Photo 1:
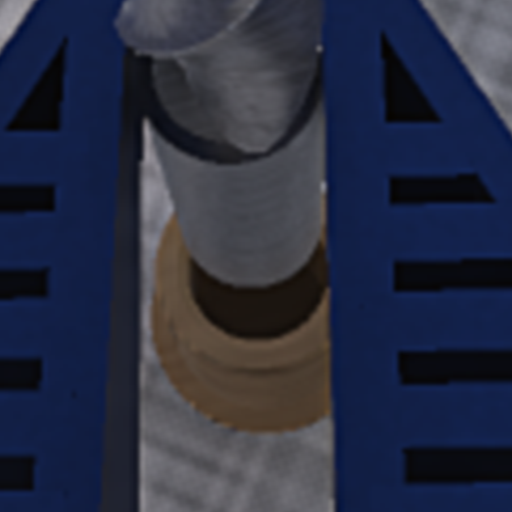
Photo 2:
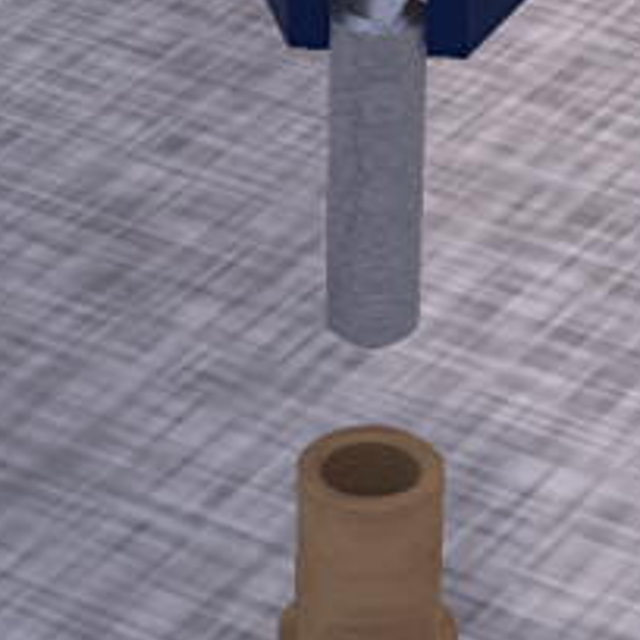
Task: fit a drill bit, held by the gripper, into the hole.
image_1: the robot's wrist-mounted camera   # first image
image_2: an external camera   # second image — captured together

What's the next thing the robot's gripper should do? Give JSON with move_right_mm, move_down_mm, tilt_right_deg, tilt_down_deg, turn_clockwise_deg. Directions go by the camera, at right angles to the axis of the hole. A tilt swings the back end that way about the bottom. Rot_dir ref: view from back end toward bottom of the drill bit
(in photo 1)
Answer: {"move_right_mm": -0.1, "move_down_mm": 0.3, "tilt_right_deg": 0, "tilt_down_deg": 0, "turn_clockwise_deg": 0}
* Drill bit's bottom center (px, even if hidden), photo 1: [251, 218]
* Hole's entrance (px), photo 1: [257, 268]
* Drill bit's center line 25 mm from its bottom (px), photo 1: [238, 131]
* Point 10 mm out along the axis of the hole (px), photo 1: [253, 243]
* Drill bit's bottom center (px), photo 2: [372, 327]
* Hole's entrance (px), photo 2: [370, 464]
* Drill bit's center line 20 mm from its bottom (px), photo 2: [375, 164]
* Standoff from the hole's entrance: 17.8 mm
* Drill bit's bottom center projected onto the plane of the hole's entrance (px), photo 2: [369, 465]
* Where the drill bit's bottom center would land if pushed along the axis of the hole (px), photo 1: [259, 265]
